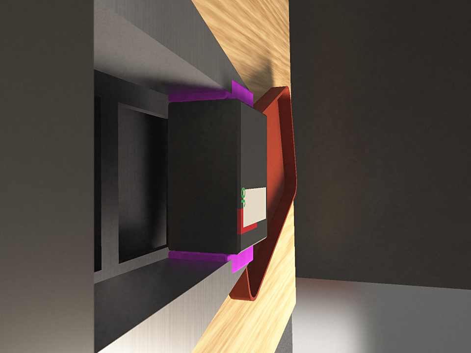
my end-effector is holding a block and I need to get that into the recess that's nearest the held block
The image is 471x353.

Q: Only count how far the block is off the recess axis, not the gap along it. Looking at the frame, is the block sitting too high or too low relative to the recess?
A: Too high
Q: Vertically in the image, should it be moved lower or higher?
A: Lower
